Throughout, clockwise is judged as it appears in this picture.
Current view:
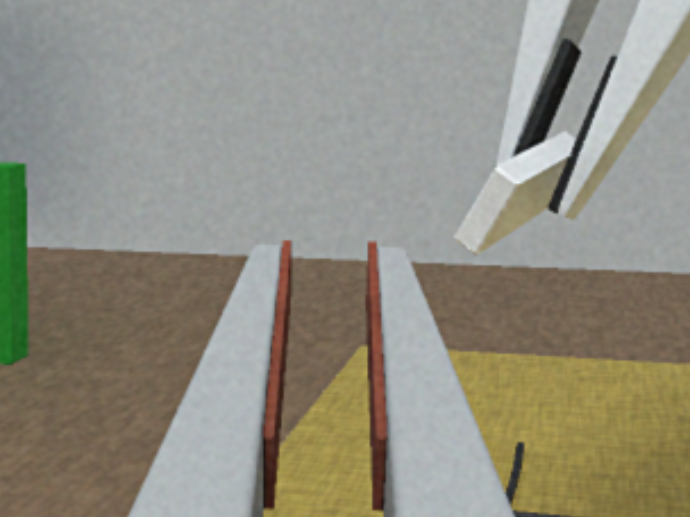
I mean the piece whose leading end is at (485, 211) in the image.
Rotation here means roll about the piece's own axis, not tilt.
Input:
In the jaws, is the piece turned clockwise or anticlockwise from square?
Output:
clockwise
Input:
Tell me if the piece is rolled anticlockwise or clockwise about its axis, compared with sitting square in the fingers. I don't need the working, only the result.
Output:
clockwise
